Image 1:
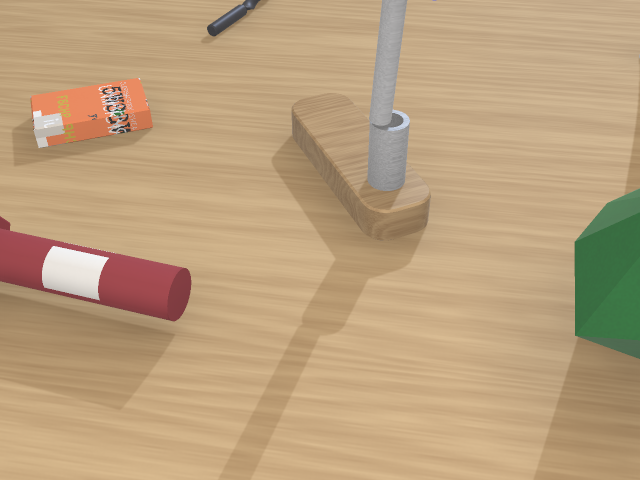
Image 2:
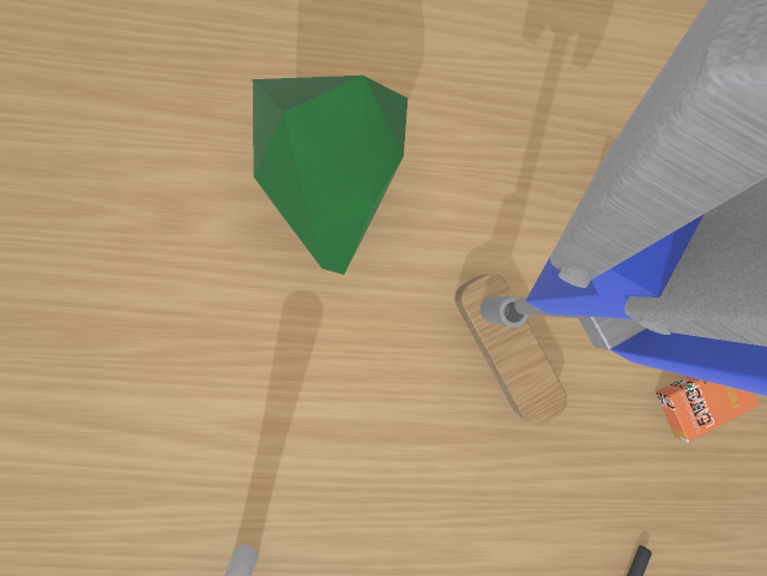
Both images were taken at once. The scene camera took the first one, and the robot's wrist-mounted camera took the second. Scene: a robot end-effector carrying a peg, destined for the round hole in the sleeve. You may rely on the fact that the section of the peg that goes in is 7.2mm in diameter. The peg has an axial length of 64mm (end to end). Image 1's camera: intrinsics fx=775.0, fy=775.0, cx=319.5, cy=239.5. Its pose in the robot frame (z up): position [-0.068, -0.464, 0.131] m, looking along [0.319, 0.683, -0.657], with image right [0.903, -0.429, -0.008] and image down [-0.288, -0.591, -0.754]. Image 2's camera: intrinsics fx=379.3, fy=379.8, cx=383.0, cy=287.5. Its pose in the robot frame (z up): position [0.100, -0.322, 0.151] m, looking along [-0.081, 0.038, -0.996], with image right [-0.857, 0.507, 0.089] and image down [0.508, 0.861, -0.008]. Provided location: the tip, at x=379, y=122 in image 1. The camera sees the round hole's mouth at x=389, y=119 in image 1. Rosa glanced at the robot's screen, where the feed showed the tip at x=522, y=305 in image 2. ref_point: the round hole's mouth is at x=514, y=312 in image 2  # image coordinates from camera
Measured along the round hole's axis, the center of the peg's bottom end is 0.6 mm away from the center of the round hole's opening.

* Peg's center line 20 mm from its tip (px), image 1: x=386, y=67
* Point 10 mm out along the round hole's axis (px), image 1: x=391, y=92
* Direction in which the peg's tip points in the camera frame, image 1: [-0.05, 0.73, 0.68]
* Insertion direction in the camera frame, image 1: [0.01, 0.75, 0.66]
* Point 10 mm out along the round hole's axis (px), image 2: x=525, y=313
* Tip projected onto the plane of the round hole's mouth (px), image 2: x=521, y=305
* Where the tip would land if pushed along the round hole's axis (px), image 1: x=379, y=123

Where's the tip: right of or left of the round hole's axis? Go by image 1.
Left

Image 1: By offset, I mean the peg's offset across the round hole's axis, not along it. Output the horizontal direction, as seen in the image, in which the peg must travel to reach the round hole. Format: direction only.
right

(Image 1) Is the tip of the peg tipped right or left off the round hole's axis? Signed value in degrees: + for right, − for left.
-3

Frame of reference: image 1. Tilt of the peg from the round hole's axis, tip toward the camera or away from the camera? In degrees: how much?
2° away

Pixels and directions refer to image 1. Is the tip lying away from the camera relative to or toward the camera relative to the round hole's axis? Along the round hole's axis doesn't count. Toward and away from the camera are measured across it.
Toward

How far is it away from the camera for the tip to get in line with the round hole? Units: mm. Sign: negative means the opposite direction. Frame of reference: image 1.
2.6

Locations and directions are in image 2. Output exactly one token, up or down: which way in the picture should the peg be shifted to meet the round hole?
down

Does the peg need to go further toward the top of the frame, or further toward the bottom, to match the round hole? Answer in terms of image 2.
Further toward the bottom
